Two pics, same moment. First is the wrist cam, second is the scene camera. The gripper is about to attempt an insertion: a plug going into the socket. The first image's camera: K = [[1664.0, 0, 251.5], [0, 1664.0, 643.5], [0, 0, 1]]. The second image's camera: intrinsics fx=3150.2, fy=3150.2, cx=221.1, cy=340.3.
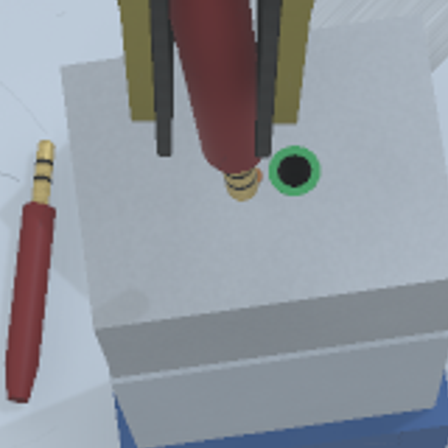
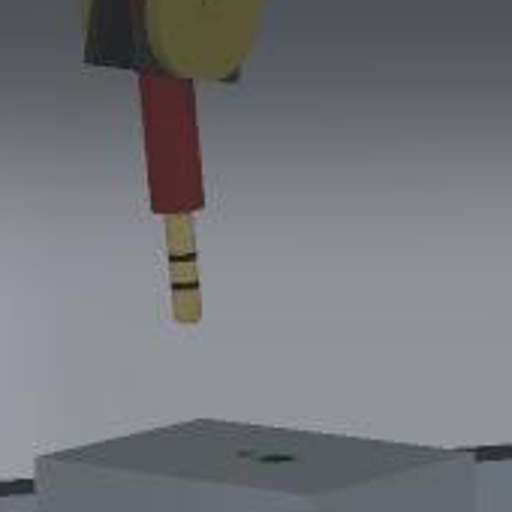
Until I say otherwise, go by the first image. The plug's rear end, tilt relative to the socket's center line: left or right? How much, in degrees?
1° left
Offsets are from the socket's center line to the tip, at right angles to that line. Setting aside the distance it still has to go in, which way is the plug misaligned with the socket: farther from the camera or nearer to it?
Nearer
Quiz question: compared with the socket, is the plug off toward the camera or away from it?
Toward it
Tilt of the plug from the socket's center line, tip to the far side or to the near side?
far side
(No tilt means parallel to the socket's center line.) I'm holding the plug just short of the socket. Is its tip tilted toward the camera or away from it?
Away from the camera.
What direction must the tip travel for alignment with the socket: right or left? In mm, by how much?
6.0 mm right
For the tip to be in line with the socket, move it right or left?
right
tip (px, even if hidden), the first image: (242, 186)
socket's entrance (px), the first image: (294, 171)
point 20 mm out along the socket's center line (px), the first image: (292, 93)
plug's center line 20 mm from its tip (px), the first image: (230, 118)
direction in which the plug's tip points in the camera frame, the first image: [0.05, 0.05, 1.00]
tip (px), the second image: (188, 321)
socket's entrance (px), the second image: (276, 458)
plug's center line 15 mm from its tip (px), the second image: (177, 200)
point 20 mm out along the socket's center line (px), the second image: (274, 298)
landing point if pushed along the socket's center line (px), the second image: (191, 464)
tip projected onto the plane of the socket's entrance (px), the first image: (248, 247)
